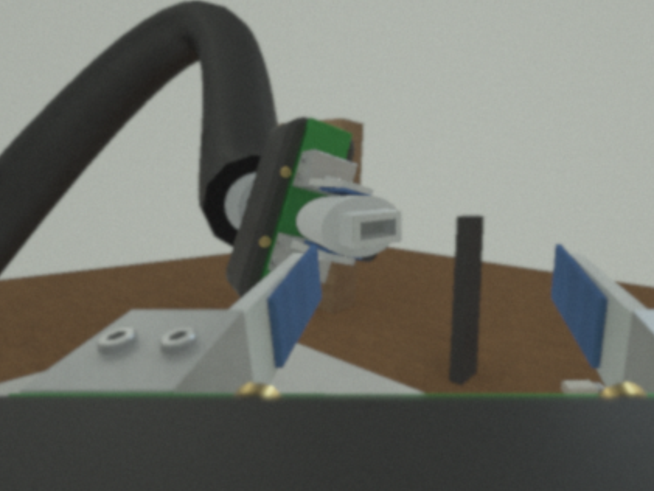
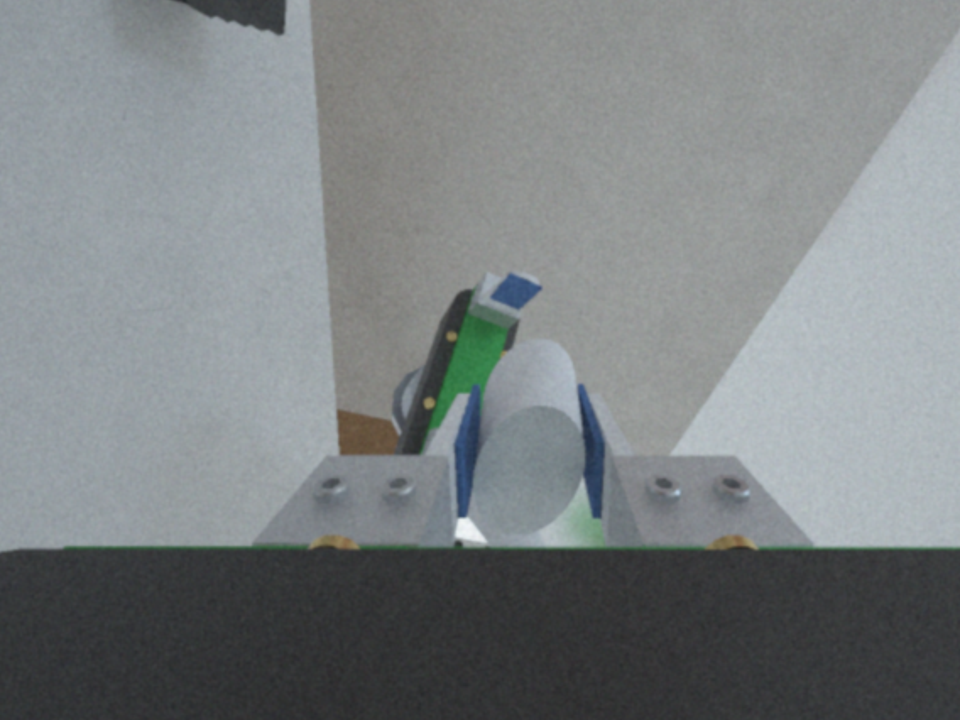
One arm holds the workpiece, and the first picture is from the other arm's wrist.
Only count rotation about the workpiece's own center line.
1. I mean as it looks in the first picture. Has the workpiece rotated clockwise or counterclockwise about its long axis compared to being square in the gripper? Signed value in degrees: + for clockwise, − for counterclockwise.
-18
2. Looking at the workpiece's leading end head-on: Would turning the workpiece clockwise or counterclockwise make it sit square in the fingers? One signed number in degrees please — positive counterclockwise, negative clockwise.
-18
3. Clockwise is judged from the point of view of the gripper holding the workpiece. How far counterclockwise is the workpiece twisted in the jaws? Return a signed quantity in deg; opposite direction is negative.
-18
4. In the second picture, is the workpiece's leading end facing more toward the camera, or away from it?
away
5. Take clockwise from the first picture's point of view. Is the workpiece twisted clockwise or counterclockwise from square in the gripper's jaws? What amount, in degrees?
counterclockwise, 18°
